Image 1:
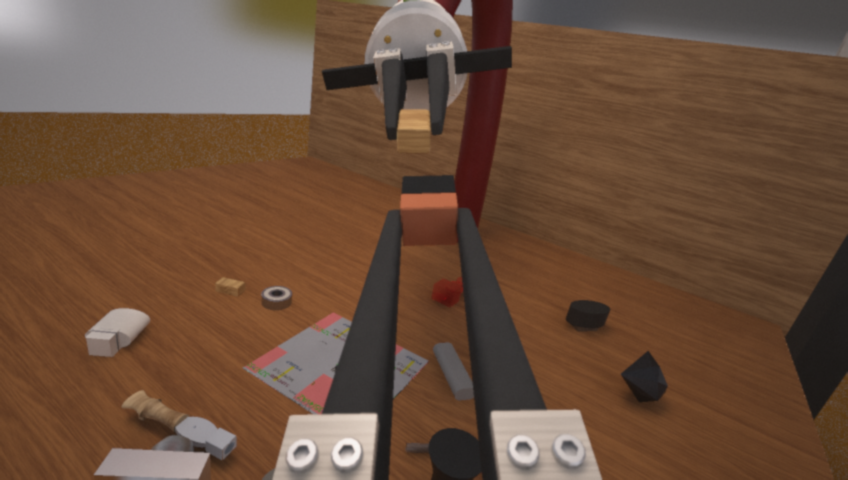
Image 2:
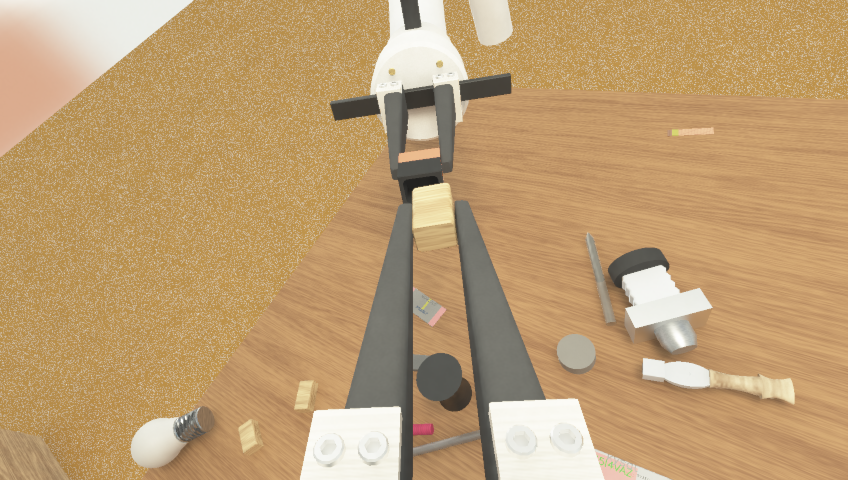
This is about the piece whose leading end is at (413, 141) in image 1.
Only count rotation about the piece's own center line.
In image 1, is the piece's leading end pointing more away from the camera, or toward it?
Toward

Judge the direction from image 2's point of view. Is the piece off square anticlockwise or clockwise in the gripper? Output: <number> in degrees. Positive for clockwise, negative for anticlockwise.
-7.9

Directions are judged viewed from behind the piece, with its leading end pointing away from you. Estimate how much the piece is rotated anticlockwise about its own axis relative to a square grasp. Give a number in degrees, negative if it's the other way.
7.9

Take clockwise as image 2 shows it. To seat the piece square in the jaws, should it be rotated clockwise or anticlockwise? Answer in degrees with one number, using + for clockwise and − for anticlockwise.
7.9

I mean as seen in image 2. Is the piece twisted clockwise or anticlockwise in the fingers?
Anticlockwise
